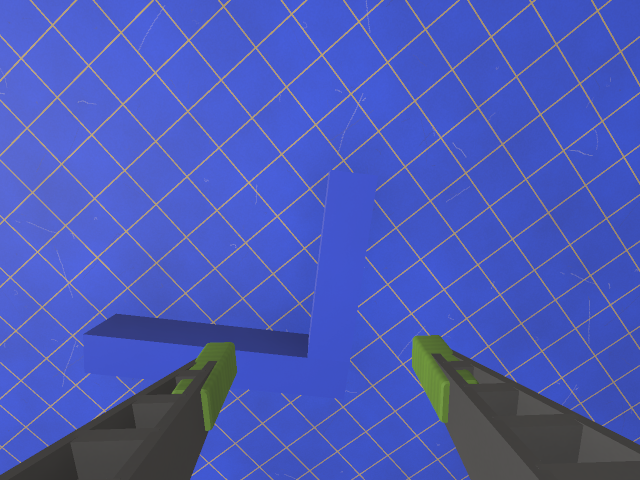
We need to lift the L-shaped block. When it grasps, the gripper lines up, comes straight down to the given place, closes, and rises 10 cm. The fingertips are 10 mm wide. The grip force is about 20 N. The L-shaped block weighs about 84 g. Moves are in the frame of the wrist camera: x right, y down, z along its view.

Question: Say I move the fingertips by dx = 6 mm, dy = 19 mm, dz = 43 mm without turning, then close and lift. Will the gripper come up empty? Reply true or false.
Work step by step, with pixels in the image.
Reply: Open fingertips: [273, 360] and [396, 356]
Their height above the table: 10 mm
Way in: a finger hits the L-shaped block at [268, 385].
Answer: true

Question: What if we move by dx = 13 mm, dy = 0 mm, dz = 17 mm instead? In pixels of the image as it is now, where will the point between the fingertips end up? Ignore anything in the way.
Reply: [353, 338]

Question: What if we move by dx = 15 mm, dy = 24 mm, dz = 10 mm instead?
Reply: [361, 404]
